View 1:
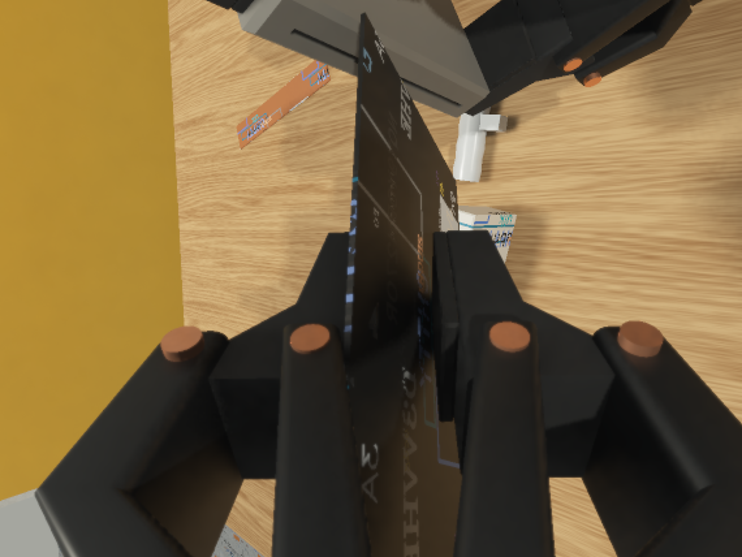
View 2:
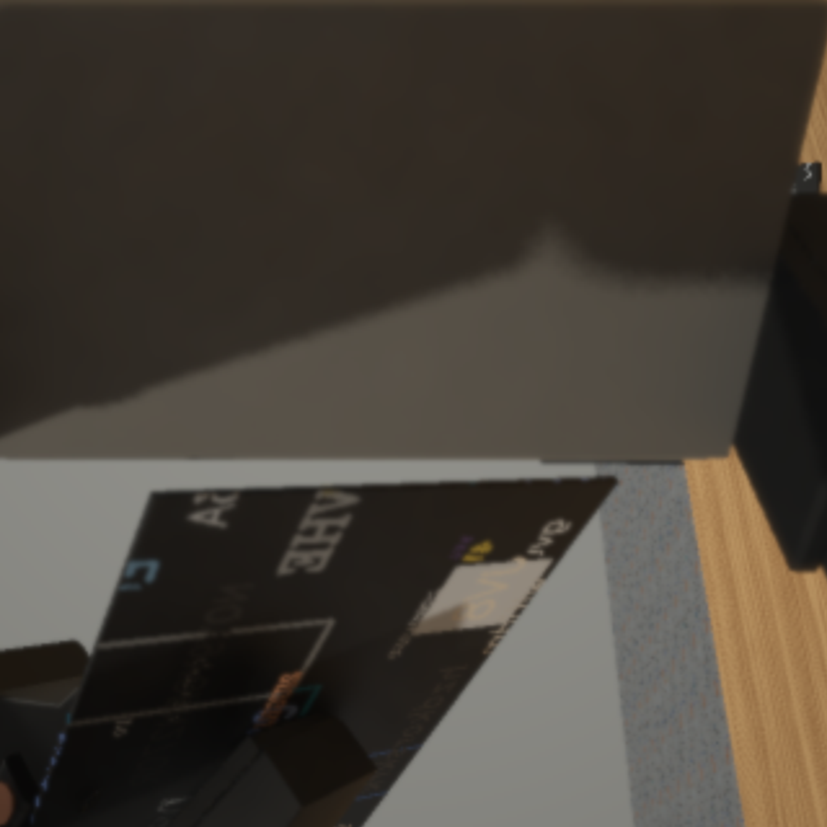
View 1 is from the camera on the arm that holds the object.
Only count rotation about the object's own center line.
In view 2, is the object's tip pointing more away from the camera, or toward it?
toward
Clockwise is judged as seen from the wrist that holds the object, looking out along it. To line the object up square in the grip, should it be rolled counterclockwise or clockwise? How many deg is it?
clockwise, 22°
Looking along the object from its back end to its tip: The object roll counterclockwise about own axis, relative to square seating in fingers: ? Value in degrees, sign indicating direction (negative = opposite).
22
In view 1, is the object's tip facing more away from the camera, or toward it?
away
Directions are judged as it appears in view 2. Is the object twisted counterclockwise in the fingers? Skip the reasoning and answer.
no
